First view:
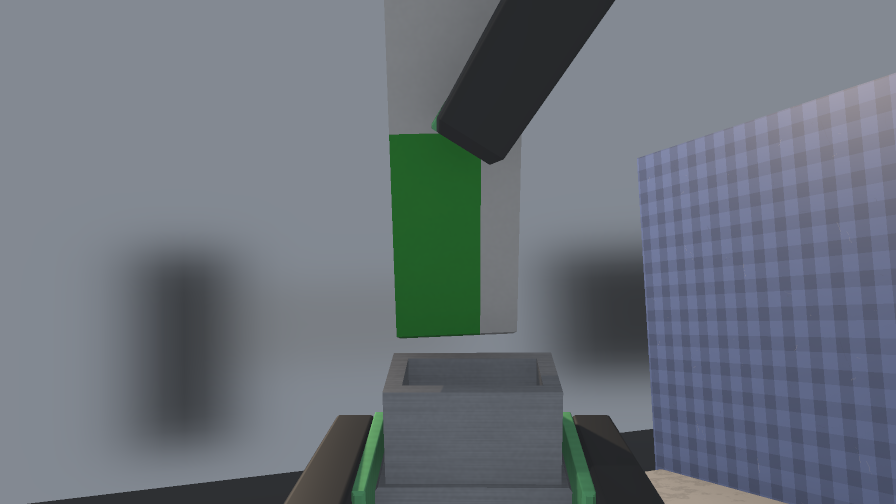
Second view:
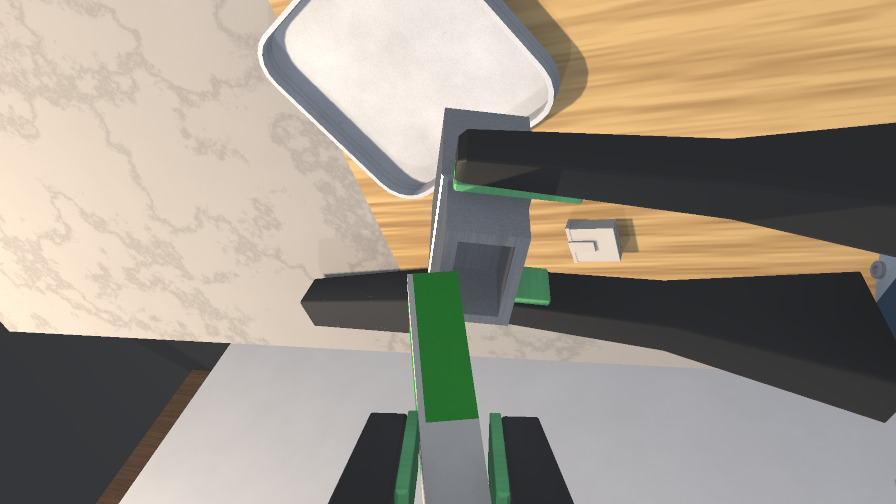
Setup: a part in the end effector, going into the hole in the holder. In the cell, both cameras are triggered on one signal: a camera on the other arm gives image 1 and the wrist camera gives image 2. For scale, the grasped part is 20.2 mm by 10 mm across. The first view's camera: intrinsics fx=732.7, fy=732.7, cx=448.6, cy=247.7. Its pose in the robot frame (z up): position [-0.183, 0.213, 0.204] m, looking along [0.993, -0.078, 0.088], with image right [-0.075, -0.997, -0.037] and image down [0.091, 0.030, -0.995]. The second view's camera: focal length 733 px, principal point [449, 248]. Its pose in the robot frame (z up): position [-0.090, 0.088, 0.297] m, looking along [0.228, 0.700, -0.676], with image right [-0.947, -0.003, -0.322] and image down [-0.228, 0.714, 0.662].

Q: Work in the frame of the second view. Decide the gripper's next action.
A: Swing the part's back end 7.1° left, pivoting on its tip. Turn it 6.1° clockwise, as seen from its back end. Shift the part 9.7 mm right and 2.0 mm closer to the camera. Then push it straight in.
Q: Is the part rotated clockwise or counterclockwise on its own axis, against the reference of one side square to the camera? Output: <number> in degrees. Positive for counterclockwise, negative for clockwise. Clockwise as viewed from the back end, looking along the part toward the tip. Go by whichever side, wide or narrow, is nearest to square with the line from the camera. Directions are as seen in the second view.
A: -3.6
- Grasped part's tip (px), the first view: [454, 324]
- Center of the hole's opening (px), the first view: [472, 371]
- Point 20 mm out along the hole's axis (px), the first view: [471, 251]
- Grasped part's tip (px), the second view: [432, 303]
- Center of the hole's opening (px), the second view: [478, 281]
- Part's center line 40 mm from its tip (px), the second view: [451, 481]
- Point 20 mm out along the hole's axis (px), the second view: [479, 357]
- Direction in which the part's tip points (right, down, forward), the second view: [-0.10, -0.70, 0.70]
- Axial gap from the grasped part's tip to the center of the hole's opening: 4.8 mm
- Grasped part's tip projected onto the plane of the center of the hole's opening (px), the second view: [433, 286]
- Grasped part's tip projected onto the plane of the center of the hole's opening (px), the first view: [454, 351]
